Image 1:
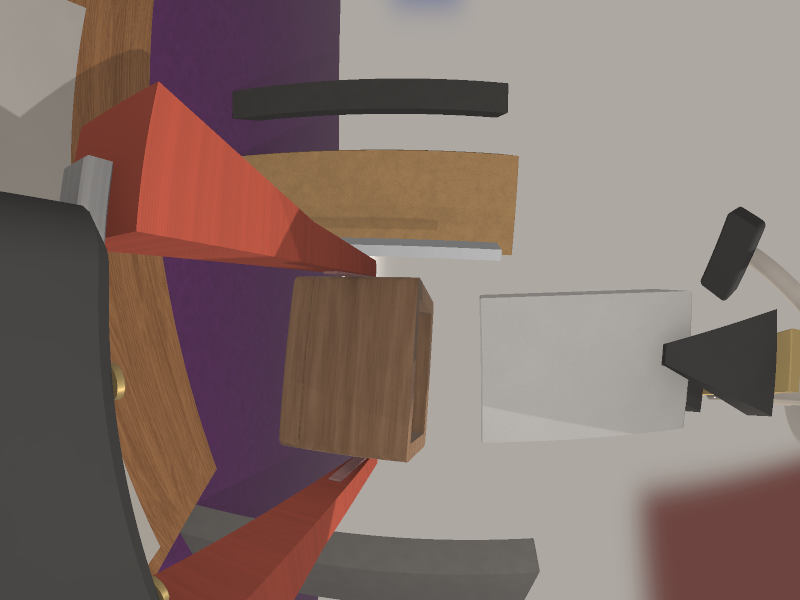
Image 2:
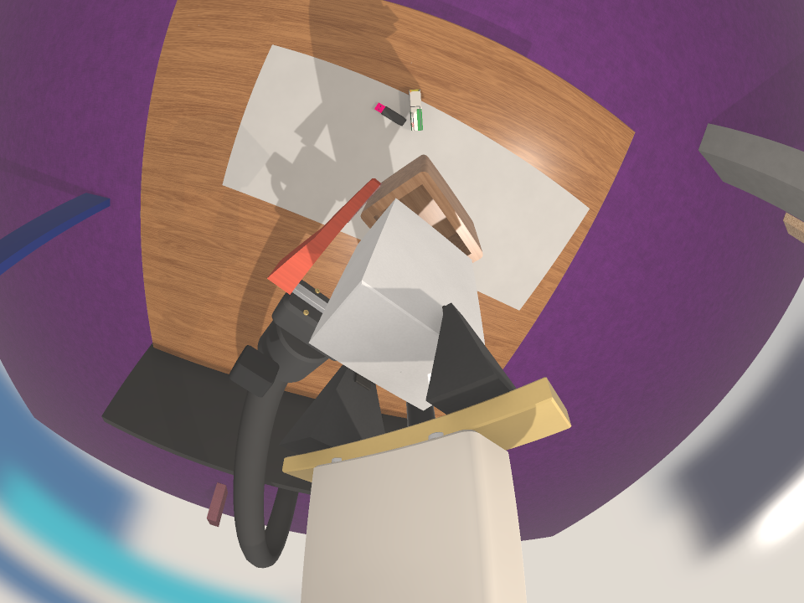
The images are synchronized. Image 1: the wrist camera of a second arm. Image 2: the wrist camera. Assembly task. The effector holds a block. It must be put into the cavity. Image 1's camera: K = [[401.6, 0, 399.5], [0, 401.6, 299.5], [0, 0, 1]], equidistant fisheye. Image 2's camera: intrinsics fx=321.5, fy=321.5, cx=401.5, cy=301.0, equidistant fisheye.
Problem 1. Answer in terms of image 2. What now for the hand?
Swing the block's back end 2° right and 2° away from the camera, pivoting on its leading end. Turn it 15° clockwise, as seen from its back end. Move the block 4.8 mm right and 1.7 mm away from the camera. Then push it straight in.

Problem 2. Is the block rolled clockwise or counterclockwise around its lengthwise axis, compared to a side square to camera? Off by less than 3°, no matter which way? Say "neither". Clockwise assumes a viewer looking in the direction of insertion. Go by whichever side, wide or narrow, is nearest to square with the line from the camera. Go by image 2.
Clockwise

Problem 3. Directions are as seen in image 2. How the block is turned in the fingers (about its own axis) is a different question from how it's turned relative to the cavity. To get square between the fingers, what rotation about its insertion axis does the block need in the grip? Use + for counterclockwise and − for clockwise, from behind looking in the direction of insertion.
-15°

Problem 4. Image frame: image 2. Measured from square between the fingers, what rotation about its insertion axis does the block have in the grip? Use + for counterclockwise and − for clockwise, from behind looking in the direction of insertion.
15°
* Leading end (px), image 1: (480, 363)
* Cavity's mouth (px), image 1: (422, 371)
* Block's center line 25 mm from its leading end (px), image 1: (542, 361)
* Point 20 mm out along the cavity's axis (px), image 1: (470, 374)
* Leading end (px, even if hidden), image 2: (414, 250)
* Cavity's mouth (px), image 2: (423, 235)
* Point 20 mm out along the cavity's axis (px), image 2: (423, 250)
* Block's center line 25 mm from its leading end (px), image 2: (411, 273)
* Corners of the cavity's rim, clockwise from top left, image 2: (373, 217), (422, 184), (471, 253), (424, 279)
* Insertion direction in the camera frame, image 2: [0.06, -0.61, 0.79]
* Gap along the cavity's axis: 23.9 mm
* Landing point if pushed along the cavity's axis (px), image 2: (416, 232)
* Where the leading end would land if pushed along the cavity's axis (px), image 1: (422, 361)
